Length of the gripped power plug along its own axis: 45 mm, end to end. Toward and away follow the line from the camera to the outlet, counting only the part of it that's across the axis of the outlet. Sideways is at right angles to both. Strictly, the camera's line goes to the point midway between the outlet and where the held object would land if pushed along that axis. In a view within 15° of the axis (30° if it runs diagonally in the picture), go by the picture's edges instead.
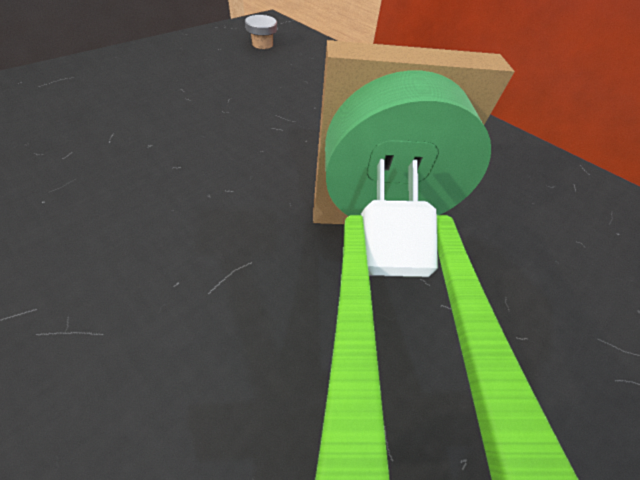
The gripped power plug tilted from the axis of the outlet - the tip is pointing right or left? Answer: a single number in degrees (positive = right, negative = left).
12

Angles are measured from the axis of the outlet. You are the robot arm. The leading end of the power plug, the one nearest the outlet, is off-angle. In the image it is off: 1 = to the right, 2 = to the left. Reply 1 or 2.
1

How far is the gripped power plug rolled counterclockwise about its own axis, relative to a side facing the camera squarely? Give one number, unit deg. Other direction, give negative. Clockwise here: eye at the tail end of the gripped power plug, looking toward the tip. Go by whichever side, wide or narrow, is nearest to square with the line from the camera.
-14

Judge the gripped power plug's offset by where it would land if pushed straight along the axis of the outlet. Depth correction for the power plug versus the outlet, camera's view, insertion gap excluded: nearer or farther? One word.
farther

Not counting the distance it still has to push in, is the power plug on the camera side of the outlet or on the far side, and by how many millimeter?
On the camera side, 9.8 mm.

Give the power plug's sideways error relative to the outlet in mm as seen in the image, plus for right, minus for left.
-1.8 mm

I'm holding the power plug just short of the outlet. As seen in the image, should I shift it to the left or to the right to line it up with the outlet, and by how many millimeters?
To the right, 1.8 mm

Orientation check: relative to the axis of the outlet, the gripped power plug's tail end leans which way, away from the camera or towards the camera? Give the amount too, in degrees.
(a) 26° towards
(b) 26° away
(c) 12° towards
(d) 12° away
b

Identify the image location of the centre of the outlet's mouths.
[401, 163]

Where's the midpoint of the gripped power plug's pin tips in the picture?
[396, 162]

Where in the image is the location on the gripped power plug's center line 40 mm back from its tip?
[397, 263]

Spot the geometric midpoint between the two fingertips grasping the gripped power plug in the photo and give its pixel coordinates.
[397, 219]

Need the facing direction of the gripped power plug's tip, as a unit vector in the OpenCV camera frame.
[0.03, -0.99, 0.13]

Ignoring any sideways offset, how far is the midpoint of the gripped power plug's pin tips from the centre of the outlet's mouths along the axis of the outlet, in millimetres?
9.4 mm

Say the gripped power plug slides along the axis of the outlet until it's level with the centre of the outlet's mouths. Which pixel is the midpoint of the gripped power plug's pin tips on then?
[393, 147]

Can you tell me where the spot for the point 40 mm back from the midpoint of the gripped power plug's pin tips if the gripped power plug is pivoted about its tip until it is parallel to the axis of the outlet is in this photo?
[416, 244]
